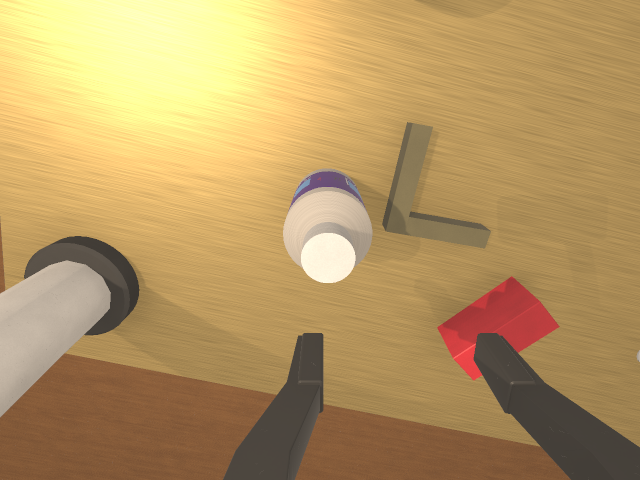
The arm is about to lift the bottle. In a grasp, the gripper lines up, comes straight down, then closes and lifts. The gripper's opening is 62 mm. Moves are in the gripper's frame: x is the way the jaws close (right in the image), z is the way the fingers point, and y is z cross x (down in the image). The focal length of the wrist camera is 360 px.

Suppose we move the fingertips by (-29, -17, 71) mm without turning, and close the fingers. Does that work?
Yes.

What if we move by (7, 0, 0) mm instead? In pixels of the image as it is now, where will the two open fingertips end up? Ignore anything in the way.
(339, 346) and (491, 346)

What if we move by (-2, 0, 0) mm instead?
(318, 346) and (469, 346)

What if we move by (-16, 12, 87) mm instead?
(298, 279) and (394, 279)

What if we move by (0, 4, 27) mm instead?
(323, 319) and (452, 319)

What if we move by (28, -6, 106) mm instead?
(365, 242) and (456, 242)

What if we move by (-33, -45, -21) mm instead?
(216, 269) and (413, 268)

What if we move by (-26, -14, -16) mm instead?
(251, 340) and (425, 340)

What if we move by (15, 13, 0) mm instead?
(358, 373) and (506, 373)
